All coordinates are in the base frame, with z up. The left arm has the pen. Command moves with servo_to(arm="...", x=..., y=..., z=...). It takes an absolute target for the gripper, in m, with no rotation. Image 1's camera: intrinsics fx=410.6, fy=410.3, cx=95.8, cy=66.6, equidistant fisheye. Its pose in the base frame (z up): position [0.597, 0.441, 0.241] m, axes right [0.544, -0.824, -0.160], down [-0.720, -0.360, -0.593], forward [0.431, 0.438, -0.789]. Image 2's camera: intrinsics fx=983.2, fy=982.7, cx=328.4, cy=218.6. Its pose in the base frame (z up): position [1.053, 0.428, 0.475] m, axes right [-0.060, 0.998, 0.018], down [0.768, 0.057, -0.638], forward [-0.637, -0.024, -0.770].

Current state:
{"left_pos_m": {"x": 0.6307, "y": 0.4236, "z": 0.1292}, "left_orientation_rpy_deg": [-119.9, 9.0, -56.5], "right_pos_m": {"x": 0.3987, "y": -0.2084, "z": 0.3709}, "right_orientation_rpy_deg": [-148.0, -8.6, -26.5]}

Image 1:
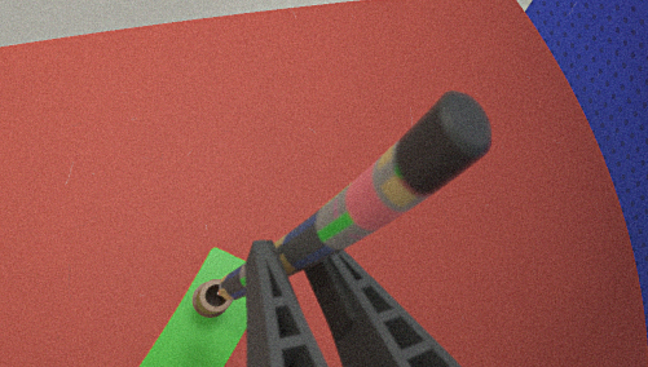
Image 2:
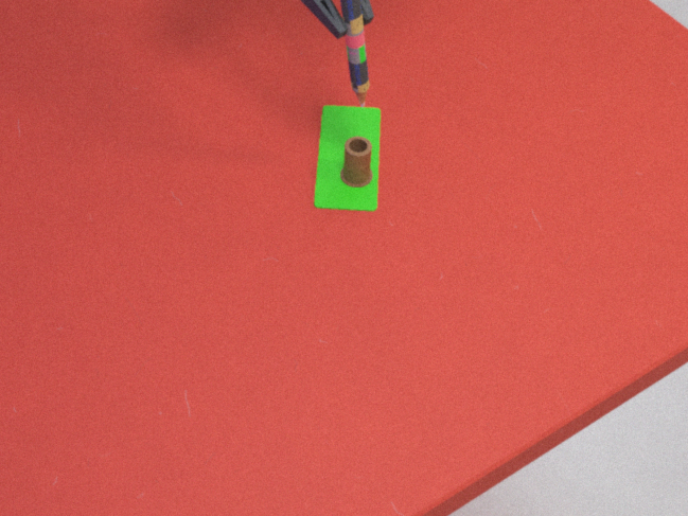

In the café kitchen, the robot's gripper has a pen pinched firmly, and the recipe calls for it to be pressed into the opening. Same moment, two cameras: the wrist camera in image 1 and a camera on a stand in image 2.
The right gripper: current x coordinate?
0.3987

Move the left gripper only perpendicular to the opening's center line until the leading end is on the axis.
servo_to(arm="left", x=0.6335, y=0.4223, z=0.1292)

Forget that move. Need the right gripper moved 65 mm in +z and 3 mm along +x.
servo_to(arm="right", x=0.4017, y=-0.2084, z=0.4359)

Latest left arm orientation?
[-119.9, 9.0, -56.5]
